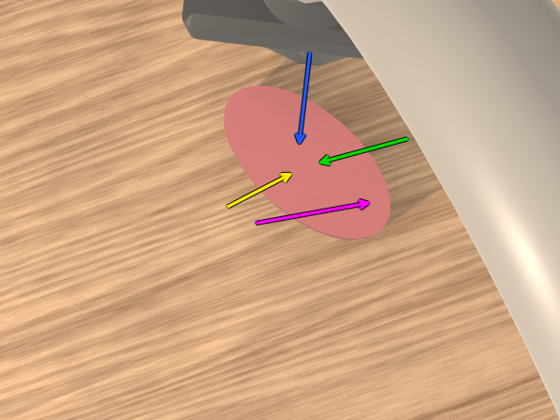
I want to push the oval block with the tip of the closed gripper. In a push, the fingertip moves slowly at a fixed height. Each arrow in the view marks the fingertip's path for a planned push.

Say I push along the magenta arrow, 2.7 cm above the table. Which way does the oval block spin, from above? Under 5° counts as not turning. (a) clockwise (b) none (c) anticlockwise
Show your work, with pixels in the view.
The push goes from (256, 223) to (367, 203).
In the view, it goes mostly right.
The center of mass is at (306, 165).
The push's line passes below the center of mass.
Pushing right, below the center of mass, turns it counterclockwise.
Answer: c
